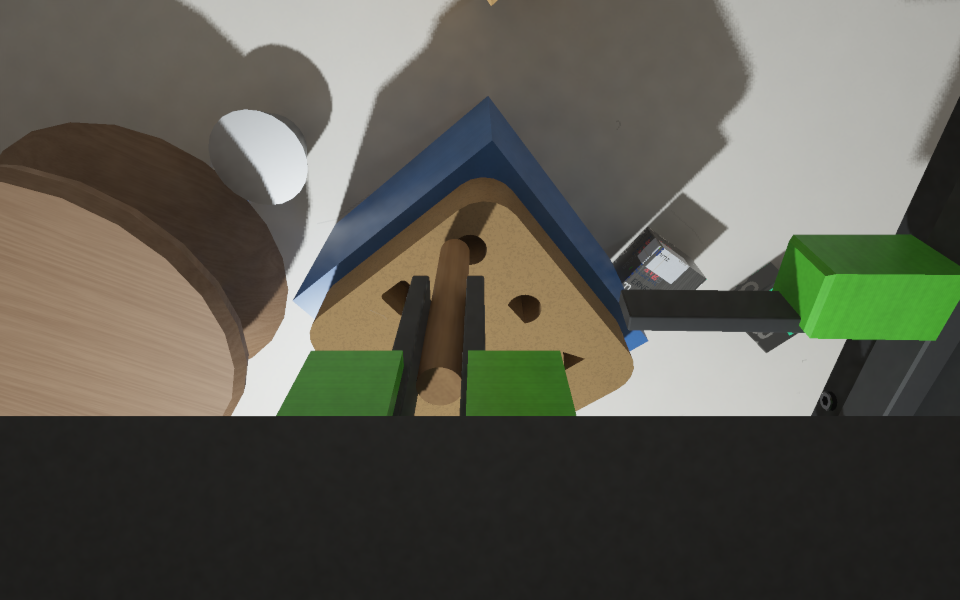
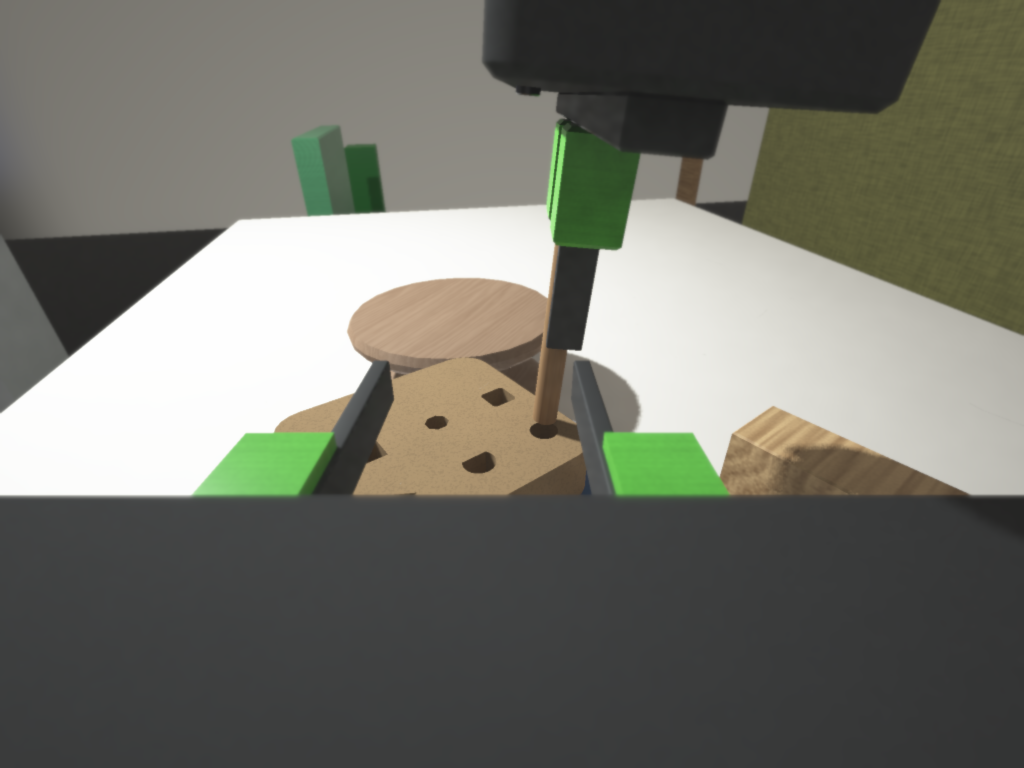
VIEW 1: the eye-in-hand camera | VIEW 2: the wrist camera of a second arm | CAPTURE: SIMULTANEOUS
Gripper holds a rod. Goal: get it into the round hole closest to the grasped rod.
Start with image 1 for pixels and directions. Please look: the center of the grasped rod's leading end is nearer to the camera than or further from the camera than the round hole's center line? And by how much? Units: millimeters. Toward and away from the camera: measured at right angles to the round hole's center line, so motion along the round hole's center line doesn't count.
0 mm
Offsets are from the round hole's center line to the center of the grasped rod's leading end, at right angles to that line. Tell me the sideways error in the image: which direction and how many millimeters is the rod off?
Left, 4 mm
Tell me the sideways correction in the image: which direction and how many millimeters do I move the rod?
Right, 4 mm
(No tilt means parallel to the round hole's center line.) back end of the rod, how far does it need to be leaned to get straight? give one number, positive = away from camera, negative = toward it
+5°
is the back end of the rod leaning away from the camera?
no
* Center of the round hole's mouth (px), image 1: (470, 250)
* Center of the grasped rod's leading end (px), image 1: (455, 252)
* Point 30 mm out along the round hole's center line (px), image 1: (468, 313)
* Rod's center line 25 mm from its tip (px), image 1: (450, 296)
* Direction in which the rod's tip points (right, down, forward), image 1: [0.00, -0.47, 0.88]
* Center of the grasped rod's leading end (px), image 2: (544, 417)
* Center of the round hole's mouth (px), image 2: (543, 430)
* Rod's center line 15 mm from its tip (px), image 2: (550, 377)
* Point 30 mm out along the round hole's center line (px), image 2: (546, 345)
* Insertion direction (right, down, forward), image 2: [0.01, 0.85, 0.52]
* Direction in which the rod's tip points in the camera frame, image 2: [-0.08, 0.85, 0.52]
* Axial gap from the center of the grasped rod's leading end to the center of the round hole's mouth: 2 mm
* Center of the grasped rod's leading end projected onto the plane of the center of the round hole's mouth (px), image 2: (544, 422)
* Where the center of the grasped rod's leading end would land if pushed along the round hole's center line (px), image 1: (455, 249)
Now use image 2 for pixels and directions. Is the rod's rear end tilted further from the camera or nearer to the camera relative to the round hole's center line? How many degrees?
1° further
